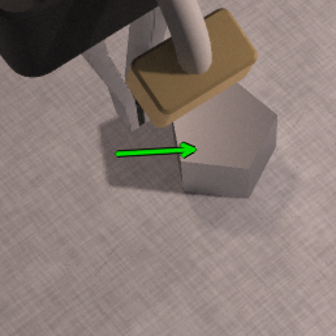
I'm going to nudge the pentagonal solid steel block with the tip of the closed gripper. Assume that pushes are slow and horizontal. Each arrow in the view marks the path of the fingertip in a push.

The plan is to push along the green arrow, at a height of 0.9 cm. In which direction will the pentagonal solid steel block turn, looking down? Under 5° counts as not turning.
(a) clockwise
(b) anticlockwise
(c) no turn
c
